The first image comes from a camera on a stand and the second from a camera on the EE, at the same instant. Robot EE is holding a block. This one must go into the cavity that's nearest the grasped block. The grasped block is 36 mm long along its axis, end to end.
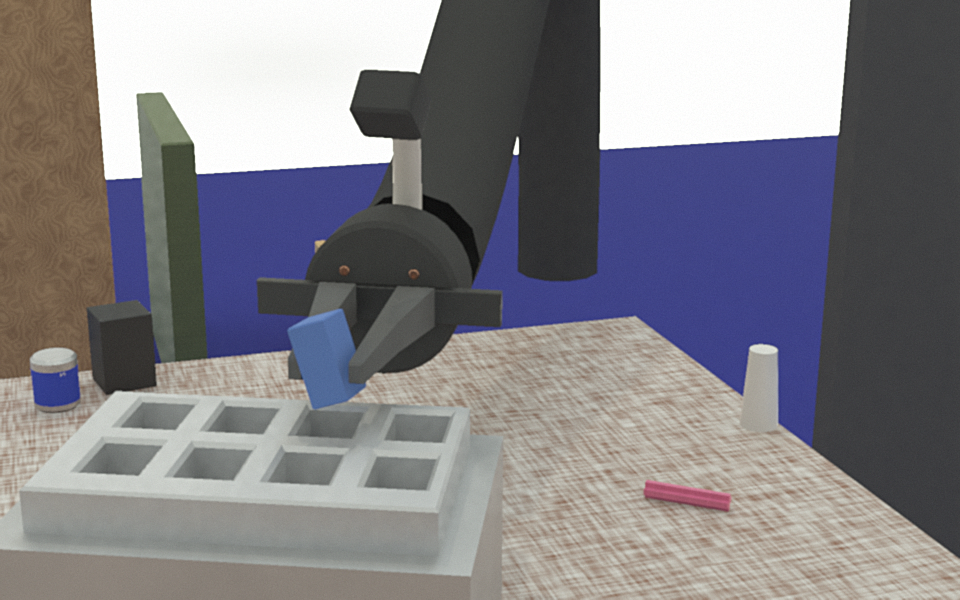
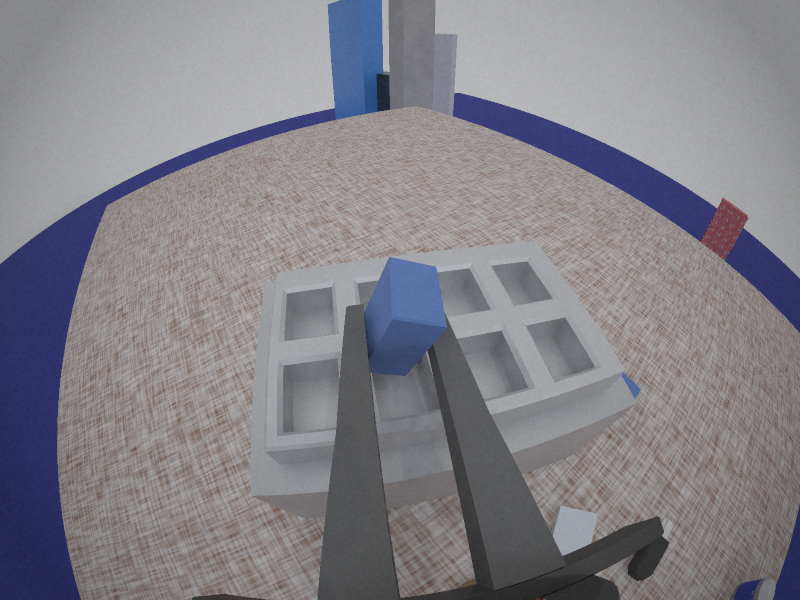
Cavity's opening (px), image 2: (403, 377)
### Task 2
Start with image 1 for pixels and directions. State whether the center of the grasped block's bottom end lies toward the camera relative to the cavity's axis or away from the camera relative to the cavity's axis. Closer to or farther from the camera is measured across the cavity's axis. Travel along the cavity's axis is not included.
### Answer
Toward
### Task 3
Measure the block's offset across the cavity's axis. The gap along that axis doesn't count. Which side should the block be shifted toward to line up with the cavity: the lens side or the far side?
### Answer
the far side
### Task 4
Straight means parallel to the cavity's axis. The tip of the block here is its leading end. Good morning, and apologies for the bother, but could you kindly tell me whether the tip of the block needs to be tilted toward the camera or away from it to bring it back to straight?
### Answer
Away
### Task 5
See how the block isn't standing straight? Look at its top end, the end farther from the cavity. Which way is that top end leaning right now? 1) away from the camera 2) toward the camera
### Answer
1
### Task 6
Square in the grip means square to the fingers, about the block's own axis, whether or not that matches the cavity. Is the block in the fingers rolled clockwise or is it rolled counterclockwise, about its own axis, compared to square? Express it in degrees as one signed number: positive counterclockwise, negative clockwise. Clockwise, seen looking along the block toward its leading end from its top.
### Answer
-5.0
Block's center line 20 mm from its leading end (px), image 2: (400, 317)
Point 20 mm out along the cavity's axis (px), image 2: (403, 349)
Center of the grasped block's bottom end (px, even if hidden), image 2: (382, 346)
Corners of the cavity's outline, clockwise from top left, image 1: (310, 405), (364, 408), (350, 436), (293, 434)
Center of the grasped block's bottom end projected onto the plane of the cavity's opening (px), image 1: (341, 428)
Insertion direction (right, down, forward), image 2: [0.00, 0.69, 0.72]
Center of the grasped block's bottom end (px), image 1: (340, 398)
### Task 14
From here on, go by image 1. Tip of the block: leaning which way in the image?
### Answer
Right
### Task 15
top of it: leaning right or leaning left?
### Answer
left
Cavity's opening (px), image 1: (329, 420)
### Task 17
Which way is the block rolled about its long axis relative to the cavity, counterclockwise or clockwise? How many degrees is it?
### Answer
6.9° clockwise
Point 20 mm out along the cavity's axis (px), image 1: (328, 377)
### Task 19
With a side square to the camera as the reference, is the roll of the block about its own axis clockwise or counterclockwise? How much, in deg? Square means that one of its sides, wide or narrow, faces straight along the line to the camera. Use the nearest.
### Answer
23.4° clockwise
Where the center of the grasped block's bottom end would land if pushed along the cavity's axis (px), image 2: (384, 365)
